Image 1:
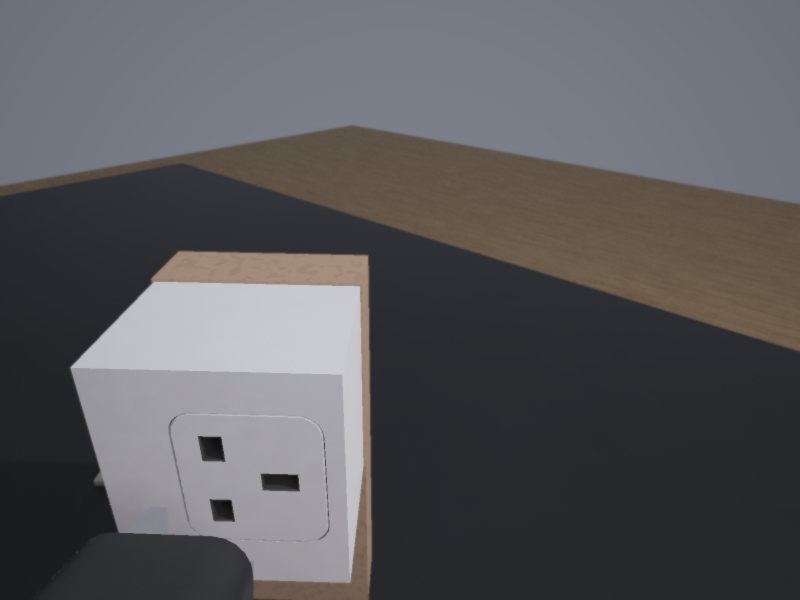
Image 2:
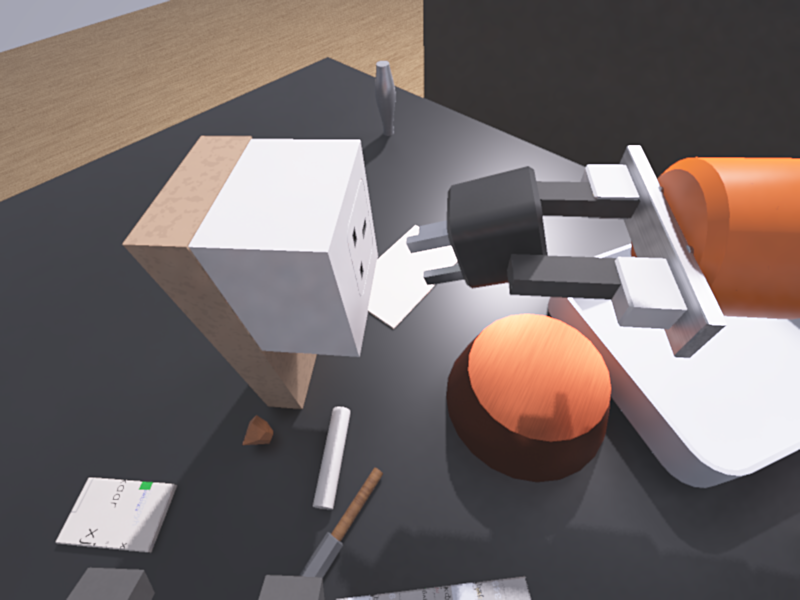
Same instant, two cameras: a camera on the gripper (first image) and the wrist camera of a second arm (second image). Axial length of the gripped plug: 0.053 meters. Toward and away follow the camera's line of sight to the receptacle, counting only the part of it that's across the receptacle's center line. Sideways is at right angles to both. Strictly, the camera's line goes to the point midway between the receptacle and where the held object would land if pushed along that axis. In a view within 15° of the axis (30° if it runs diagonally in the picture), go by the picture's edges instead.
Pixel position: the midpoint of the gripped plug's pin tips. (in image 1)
(203, 565)

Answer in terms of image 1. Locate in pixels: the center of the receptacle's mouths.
(252, 481)

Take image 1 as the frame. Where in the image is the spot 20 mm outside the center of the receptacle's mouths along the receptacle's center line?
(230, 543)

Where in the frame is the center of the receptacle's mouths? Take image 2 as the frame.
(361, 239)

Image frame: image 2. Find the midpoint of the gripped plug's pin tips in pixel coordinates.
(418, 247)

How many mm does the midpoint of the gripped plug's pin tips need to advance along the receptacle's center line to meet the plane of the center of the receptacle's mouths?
27 mm

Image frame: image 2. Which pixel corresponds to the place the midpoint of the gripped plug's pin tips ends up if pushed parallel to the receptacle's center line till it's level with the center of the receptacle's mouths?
(360, 245)

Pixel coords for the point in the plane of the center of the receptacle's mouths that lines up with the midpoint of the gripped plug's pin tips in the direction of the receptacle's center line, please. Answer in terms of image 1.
(236, 479)

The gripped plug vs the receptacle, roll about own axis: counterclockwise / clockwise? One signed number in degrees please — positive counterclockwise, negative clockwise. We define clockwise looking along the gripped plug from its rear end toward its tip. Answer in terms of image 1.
-1

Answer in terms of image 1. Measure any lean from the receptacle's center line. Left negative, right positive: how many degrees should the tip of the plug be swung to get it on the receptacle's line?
-6°

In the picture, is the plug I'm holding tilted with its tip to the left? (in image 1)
No

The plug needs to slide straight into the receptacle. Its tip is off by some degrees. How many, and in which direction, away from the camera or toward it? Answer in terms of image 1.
17 degrees, away from the camera.

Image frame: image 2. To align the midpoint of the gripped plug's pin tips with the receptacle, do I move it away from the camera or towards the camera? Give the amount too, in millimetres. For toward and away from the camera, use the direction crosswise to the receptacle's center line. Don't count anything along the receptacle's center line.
4 mm away

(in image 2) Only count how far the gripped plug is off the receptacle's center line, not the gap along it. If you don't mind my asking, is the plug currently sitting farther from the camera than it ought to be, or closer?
closer
